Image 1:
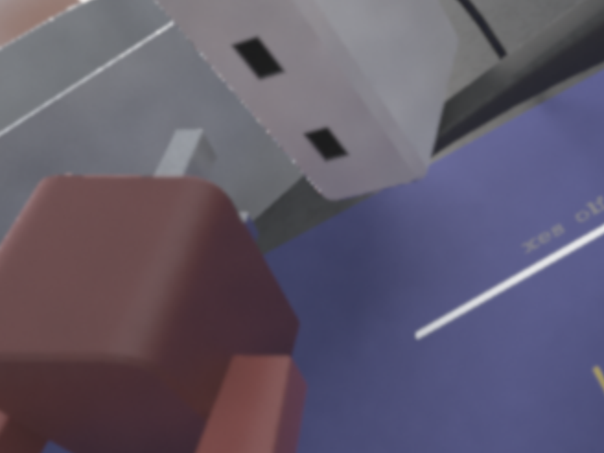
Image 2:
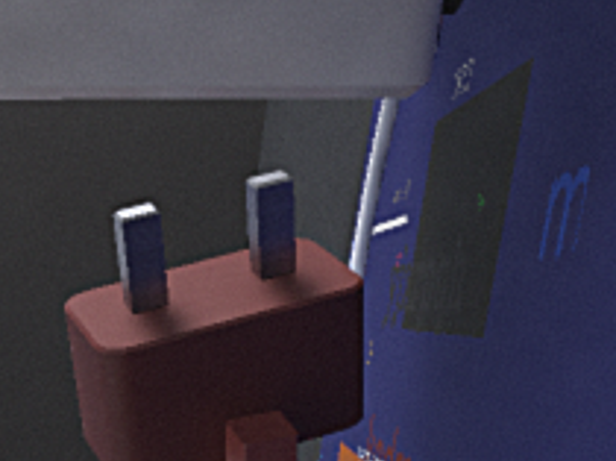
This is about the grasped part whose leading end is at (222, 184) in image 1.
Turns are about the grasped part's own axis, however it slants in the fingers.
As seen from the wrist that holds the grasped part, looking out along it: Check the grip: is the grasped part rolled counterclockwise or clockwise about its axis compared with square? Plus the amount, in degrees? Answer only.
1.8 deg clockwise
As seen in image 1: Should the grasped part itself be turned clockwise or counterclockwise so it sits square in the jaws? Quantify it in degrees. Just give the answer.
1.8 deg counterclockwise
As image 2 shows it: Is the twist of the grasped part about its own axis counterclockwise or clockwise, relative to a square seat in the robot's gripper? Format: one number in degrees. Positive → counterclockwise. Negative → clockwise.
1.8
